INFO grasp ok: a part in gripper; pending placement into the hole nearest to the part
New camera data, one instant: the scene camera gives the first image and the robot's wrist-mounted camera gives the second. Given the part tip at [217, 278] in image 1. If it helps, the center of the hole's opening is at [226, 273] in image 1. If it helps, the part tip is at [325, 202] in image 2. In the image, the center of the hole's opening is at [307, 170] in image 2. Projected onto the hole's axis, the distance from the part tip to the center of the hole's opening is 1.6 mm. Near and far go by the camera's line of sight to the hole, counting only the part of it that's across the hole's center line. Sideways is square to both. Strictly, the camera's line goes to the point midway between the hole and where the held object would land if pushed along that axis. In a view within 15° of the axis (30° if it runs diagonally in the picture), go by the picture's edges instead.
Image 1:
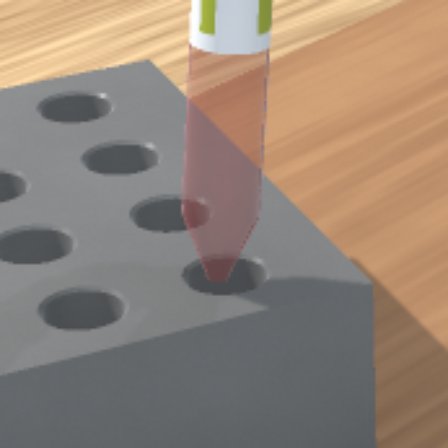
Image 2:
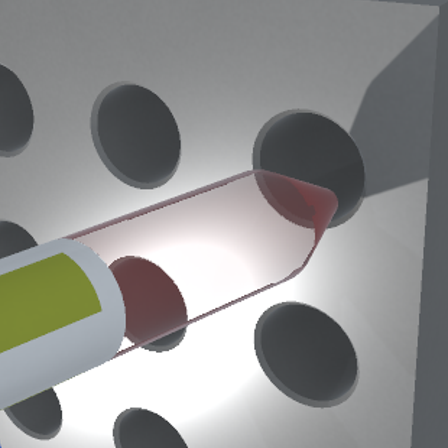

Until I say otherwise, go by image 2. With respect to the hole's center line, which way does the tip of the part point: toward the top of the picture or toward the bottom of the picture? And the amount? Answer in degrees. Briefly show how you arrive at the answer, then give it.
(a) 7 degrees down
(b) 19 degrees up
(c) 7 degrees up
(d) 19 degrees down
Tip at [325, 202]
50 mm back along its center line: [76, 302]
If it were straight, that would be at [96, 353]
The difference has a component of 53.4 px toward the top of the picture
At about 8.46 px/mm, that's 53.4 / 8.46 = 6.3 mm
Its rear end leans asin(6.3 / 50) = 7° that way, so its tip points toward the bottom of the picture
=> a
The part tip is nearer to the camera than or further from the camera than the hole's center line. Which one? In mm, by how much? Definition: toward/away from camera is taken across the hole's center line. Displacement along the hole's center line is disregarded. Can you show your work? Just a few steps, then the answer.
Image 2: tip at [325, 202], hole at [307, 170]
Image 1: tip at [217, 278], hole at [226, 273]
Let g be the gap along the axis, d the offset away from image 2's camera, and s the offset downward in image 2
s ≈ 5.1 mm
In image 2 it looks 0.3 mm out along the axis: 0.61 g + 0.79 d - 0.02 s = 0.3
In image 1 it looks -0.9 mm out along the axis: 0.88 g + 0.23 d - 0.42 s = -0.9
Solving: g = 1.6 mm, d = -0.7 mm
=> nearer, 0.7 mm
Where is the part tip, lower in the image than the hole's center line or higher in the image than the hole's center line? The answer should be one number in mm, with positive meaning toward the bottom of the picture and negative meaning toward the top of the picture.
5.1
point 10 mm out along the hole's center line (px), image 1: [224, 230]
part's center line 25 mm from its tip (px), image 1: [223, 162]
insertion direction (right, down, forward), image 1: [-0.01, 0.92, 0.39]
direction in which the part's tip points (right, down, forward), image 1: [-0.08, 0.95, 0.29]
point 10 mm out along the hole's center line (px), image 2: [267, 195]
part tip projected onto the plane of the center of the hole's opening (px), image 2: [331, 197]
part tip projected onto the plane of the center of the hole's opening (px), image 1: [217, 285]
